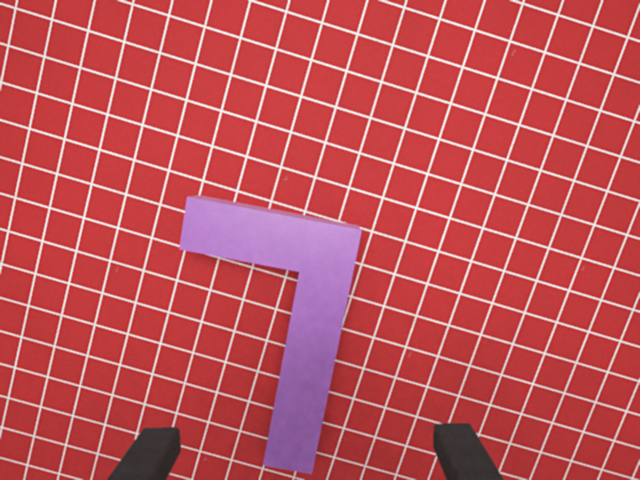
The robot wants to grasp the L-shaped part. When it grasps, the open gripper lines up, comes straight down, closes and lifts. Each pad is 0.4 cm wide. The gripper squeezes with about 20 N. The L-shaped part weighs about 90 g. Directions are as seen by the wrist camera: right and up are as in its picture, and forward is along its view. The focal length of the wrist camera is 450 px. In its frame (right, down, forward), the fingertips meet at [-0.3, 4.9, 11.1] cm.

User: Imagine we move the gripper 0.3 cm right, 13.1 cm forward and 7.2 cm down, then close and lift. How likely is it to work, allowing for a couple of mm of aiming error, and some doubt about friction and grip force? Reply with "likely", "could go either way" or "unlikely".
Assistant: unlikely

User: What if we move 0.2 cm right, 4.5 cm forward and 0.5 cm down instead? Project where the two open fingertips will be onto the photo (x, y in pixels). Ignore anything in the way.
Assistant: [227, 396] and [407, 393]

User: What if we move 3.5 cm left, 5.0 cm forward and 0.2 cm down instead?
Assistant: [126, 383] and [299, 381]

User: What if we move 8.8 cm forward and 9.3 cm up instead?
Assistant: [242, 141] and [382, 139]
